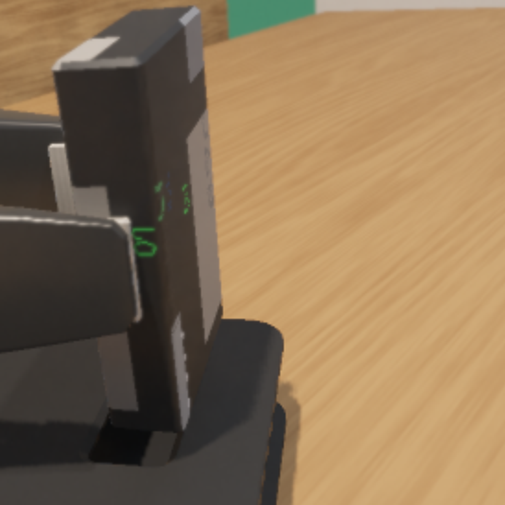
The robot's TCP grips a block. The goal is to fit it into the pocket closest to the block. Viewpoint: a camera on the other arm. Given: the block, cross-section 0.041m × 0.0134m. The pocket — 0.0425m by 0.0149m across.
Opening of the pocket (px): [151, 393]
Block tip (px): [172, 366]
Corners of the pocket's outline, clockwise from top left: [140, 340], [205, 342], [165, 463], [84, 457]
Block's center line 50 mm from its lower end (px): [143, 115]
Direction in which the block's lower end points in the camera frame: [0.11, 0.88, 0.47]
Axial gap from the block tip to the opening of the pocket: 6.6 mm
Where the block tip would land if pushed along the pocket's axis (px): [175, 394]
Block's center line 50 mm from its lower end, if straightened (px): [147, 110]
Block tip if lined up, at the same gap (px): [148, 365]
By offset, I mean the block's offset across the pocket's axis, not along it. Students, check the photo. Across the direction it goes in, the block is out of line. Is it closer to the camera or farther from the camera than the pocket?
Closer
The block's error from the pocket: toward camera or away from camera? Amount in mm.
Toward camera, 1.4 mm.
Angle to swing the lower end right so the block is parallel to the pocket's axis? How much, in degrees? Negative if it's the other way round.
-1
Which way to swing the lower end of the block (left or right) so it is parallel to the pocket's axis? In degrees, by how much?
Left, 1°
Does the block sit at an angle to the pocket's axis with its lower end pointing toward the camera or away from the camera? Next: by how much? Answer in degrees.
Away, 3°
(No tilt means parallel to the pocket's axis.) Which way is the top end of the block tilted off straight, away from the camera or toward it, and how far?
Toward the camera, 3 degrees
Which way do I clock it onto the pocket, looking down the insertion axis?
Counterclockwise
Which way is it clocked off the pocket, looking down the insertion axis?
Clockwise
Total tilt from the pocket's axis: 3°
